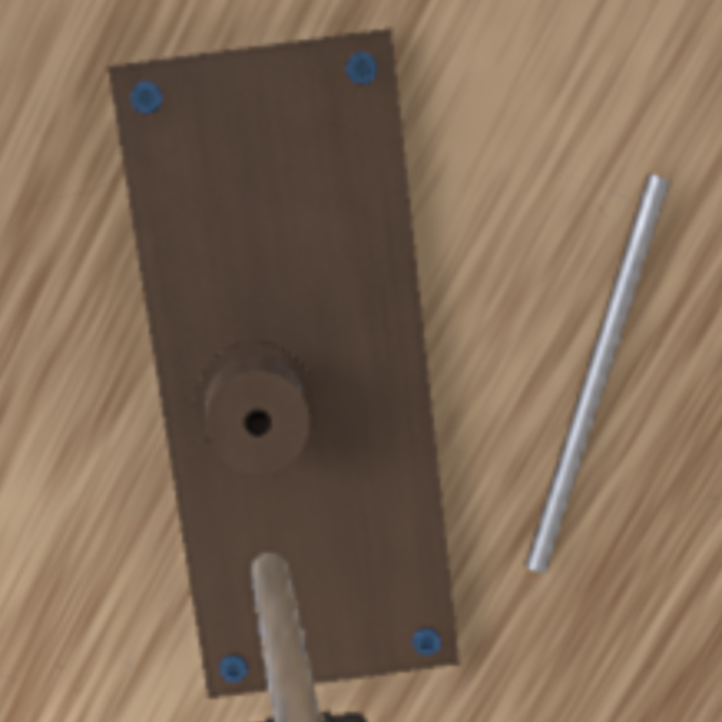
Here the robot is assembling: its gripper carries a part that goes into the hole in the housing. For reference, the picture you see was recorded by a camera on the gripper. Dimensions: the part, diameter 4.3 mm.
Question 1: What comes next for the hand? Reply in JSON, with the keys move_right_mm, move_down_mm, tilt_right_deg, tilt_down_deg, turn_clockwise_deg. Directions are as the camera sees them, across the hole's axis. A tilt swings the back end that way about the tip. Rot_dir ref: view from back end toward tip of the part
{"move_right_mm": 0.4, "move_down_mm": 0.4, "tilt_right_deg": -1, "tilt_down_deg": 0, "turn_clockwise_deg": 0}
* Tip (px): (269, 570)
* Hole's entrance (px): (257, 422)
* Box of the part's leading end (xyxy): [251, 552, 288, 588]
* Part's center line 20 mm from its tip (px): (279, 623)
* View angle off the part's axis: 16 degrees
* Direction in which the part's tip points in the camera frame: [-0.08, -0.32, 0.94]

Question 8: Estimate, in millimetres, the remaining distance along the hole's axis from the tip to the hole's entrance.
Hard to tell when looking along the axis: probably 74 to 104 mm. A side view would help.
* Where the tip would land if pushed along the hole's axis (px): (254, 420)
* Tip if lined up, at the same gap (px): (273, 573)
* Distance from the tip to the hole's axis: 1 mm
